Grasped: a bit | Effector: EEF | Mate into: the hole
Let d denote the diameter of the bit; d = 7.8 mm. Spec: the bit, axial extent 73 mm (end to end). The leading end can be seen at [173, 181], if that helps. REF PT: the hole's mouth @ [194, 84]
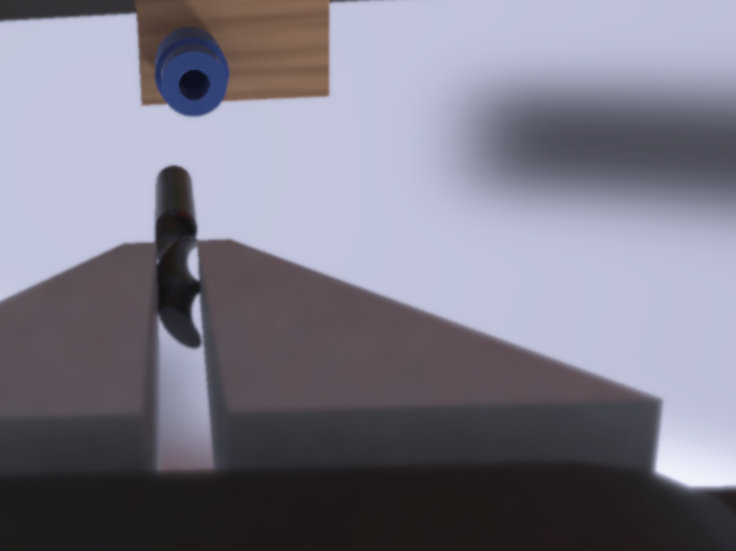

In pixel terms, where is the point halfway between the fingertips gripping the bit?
[177, 268]
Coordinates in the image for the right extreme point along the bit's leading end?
[188, 182]
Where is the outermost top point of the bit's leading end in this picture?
[174, 167]
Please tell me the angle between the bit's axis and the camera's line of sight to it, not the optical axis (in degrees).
16
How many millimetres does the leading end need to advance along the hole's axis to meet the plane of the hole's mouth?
Can't tell exactly from nearly end-on: roughly 61 to 89 mm. A side view would help.
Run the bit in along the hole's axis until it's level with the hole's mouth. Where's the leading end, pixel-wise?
[170, 110]
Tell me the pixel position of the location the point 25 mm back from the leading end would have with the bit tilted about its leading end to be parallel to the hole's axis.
[175, 218]
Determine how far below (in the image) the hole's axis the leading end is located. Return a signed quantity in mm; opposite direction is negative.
+8
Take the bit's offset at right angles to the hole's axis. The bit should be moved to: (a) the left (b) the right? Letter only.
b
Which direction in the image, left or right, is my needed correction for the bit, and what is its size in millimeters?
Right, 7 mm
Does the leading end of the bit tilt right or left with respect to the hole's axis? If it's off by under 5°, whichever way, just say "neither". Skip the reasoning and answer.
neither
